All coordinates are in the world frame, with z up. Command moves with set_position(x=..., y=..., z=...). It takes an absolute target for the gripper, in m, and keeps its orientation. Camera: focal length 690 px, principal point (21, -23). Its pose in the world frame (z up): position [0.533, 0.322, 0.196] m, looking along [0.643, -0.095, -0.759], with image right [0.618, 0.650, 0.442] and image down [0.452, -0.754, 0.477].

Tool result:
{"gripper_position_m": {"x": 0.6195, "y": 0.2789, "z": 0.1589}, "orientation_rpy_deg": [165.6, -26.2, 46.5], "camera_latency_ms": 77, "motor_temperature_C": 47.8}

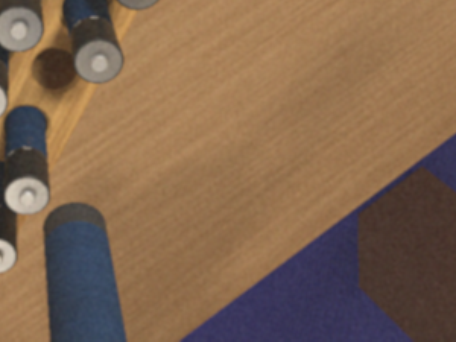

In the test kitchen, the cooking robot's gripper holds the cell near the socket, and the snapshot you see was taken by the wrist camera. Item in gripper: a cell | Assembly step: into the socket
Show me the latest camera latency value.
77 ms

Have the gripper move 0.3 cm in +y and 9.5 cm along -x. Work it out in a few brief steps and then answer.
Now at {"x": 0.6195, "y": 0.2789, "z": 0.1589}
Move by {"x": -0.0950, "y": 0.0030, "z": 0.0000}
x: 0.6195 - 0.0950 = 0.5245
y: 0.2789 + 0.0030 = 0.2819
z: 0.1589 + 0.0000 = 0.1589
So: set_position(x=0.5245, y=0.2819, z=0.1589)

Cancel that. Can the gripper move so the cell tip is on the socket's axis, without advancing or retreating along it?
set_position(x=0.6218, y=0.2763, z=0.1596)
